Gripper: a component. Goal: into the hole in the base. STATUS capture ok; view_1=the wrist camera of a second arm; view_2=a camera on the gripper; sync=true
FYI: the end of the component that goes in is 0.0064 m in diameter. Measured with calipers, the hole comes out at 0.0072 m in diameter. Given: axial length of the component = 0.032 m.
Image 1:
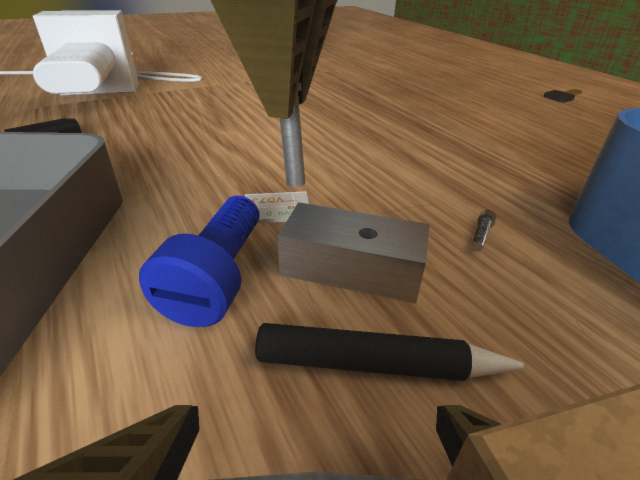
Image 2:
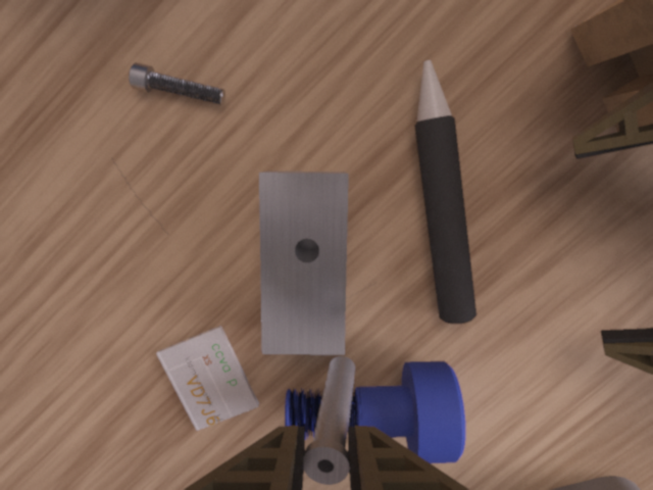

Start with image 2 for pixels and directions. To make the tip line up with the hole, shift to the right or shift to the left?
Left

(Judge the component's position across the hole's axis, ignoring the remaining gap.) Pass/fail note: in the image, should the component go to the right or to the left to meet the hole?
To the left
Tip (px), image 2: (342, 367)
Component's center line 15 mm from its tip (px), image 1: (291, 138)

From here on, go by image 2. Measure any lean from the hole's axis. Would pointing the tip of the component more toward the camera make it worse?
Yes

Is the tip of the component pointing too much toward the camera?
Yes
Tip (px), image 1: (296, 183)
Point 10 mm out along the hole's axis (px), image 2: (305, 258)

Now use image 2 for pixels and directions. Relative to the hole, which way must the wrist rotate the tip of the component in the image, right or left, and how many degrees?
Left, 7 degrees

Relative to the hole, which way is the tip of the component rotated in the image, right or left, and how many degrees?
Right, 7 degrees

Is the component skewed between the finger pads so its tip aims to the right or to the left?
Right
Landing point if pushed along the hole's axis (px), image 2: (339, 333)
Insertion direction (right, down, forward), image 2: [0.00, -0.19, 0.98]
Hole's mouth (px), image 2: (307, 250)
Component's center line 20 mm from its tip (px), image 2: (333, 422)
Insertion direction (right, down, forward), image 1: [-0.02, 0.80, 0.60]
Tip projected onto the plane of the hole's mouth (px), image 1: (296, 236)
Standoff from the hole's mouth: 22 mm
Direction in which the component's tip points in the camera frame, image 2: [0.13, -0.31, 0.94]
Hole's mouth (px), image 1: (368, 233)
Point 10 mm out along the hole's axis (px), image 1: (370, 210)

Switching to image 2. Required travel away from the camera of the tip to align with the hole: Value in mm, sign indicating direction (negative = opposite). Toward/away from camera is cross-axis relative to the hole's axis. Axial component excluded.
-25

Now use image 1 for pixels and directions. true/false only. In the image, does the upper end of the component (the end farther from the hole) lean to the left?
true

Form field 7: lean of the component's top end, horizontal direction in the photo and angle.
Left, 6°
